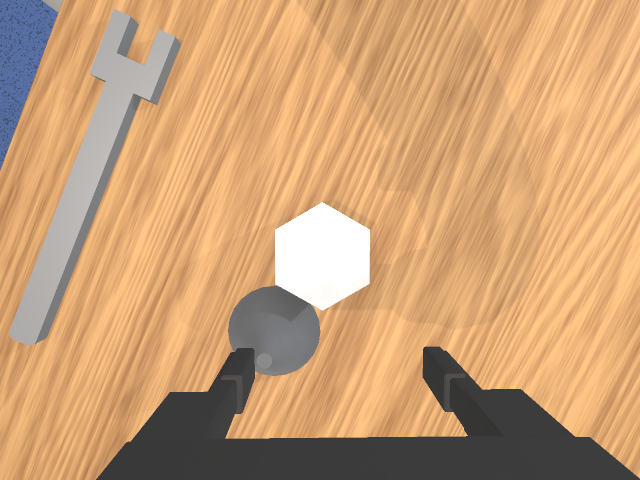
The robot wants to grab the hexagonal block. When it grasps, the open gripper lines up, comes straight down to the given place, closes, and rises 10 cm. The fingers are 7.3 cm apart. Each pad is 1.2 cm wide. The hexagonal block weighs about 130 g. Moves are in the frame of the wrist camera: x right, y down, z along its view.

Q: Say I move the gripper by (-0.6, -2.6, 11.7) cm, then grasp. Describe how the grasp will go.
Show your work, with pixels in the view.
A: Open fingertips: (273, 276) and (371, 276)
Their height above the table: 1.6 cm
Way in: clear.
The fingers overlap it by 2.3 cm from their tips.
Width at the pads: 6.3 cm
Once gripped, the pads press on it head-on.
Weight: about 130 g
Center of mass: (322, 253), 1.8 cm horizontally from the middle of where it's gripped
The pads can hold that.
Answer: It's held firmly, and lifts cleanly.

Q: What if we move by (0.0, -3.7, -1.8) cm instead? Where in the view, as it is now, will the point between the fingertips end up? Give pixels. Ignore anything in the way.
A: (341, 283)

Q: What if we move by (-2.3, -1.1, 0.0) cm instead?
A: (286, 338)

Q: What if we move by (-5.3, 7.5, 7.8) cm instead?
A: (249, 440)

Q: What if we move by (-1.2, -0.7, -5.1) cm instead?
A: (308, 395)

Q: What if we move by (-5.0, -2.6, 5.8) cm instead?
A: (249, 287)

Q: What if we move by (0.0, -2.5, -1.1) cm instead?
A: (340, 309)

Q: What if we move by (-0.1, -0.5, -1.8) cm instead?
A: (338, 364)

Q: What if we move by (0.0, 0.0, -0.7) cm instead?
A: (339, 368)
